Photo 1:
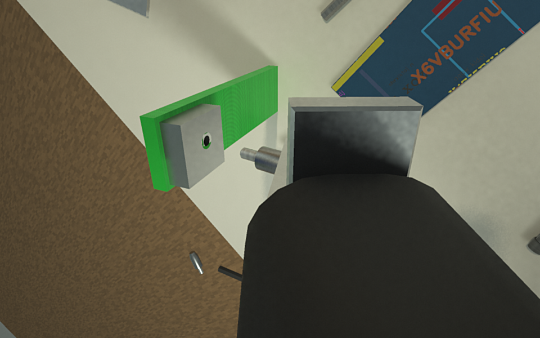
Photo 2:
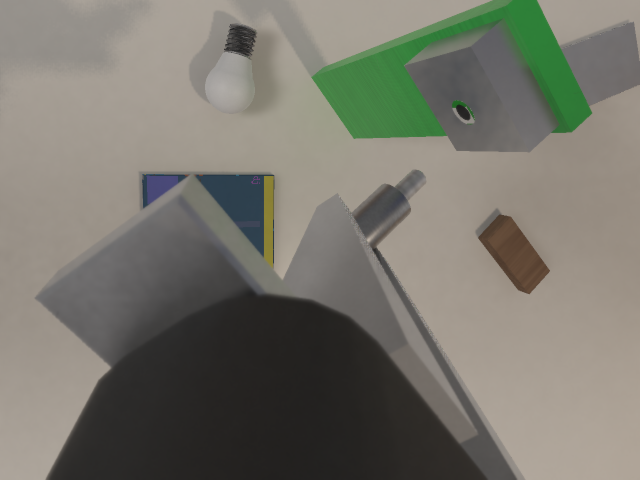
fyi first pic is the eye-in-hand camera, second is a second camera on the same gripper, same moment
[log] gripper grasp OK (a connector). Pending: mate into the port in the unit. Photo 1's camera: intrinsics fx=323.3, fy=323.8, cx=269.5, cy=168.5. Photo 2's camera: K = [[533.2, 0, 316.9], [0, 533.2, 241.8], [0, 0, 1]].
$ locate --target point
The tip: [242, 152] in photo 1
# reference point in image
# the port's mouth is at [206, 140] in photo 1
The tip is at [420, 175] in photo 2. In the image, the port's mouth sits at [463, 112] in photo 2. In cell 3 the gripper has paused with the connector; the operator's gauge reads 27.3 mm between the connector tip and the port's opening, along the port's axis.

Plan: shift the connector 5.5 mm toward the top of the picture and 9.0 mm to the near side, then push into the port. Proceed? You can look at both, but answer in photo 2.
Not yet. That move goes the wrong way. Swing the connector's back end 8.6° to the far side, pivoting on its tip. Move the connector 5.5 mm toward the top of the picture and 9.0 mm to the far side. Then push it straight in.
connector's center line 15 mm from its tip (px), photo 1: [268, 160]
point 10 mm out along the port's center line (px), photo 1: [222, 143]
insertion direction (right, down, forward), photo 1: [-0.92, -0.17, 0.36]
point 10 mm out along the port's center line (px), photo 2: [440, 132]
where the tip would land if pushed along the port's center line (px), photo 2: [487, 115]
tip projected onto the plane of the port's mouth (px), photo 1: [195, 144]
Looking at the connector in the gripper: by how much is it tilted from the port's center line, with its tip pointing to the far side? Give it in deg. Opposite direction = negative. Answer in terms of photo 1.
7.2
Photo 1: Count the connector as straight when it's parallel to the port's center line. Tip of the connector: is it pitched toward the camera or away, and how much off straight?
Away, 7.2°
